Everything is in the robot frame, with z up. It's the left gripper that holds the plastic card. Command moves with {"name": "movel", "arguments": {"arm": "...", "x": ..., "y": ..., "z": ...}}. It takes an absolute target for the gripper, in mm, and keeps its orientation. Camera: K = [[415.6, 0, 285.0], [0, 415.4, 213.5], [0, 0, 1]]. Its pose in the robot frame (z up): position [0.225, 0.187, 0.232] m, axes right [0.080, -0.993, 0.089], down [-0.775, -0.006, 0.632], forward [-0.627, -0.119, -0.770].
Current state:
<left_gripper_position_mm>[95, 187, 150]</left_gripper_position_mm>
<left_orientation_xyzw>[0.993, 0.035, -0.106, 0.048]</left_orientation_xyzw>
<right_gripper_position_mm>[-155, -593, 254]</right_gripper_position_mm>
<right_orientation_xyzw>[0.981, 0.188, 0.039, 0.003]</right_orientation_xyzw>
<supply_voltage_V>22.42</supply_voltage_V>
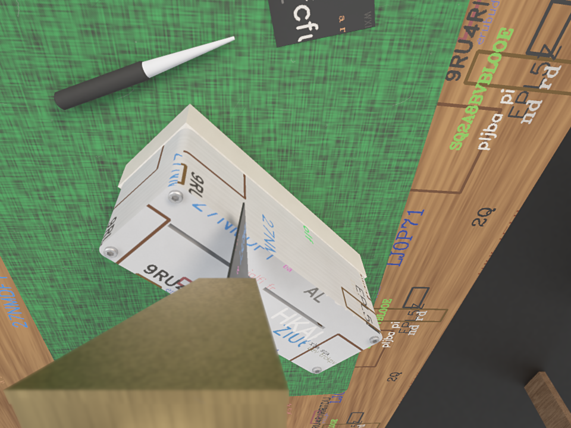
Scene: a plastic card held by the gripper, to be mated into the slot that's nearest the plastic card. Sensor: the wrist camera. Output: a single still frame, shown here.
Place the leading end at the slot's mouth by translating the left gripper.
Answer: {"name": "movel", "arguments": {"arm": "left", "x": 88, "y": 204, "z": 144}}
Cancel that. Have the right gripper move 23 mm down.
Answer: {"name": "movel", "arguments": {"arm": "right", "x": -155, "y": -593, "z": 231}}
